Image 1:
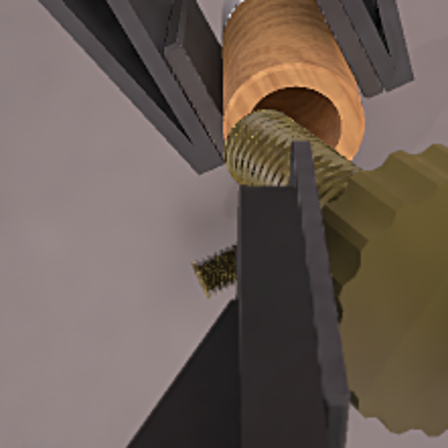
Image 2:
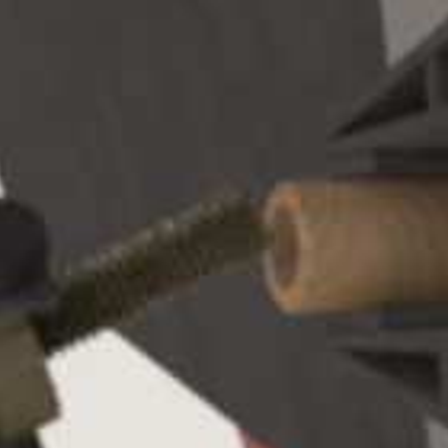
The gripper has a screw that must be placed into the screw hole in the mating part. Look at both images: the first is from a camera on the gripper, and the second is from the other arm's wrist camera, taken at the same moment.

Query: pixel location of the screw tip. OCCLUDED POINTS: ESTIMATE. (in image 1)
[260, 147]
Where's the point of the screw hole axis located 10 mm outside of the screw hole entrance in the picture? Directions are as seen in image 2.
[193, 251]
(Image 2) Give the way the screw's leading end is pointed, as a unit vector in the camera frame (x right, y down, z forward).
[0.88, -0.44, 0.18]
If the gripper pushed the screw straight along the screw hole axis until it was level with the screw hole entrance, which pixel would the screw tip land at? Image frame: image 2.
[287, 217]
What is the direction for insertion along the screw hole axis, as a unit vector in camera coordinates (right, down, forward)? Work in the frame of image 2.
[0.97, -0.05, 0.22]
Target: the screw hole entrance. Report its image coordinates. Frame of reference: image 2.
[283, 247]
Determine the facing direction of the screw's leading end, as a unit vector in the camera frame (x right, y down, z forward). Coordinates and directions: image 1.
[-0.36, -0.28, 0.89]
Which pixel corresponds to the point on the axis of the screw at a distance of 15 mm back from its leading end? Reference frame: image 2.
[129, 280]
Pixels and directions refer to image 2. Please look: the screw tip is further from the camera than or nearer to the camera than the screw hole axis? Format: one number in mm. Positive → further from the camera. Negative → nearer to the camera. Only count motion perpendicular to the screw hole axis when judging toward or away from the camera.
-1.4
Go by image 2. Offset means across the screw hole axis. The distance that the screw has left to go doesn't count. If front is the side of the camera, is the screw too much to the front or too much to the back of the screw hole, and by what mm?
Too much to the front, 1.4 mm.
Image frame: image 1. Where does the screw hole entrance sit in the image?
[294, 129]
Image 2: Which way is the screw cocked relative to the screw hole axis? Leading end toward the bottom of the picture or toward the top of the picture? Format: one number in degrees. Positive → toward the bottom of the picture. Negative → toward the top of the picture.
-23
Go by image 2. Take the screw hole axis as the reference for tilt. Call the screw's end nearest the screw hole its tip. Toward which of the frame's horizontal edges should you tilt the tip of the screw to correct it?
Toward the bottom edge
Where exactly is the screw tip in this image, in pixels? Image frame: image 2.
[254, 218]
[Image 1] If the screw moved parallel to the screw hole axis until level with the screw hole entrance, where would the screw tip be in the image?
[259, 129]
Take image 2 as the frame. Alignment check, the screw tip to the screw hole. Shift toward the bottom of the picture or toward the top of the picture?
down
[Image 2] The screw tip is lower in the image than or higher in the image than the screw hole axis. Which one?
higher
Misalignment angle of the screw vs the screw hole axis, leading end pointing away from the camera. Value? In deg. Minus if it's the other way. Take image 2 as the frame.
0
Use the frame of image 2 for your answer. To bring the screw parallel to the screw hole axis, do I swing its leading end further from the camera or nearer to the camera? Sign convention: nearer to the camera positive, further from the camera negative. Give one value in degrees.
0
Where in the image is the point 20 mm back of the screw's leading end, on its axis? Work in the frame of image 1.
[360, 229]
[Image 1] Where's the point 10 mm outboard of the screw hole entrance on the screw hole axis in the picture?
[301, 182]
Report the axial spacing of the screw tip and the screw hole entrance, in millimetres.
3.6
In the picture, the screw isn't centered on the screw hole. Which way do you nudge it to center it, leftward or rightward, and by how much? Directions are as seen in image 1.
Rightward, 3.4 mm
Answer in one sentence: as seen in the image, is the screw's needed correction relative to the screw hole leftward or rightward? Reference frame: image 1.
Its needed correction is rightward.
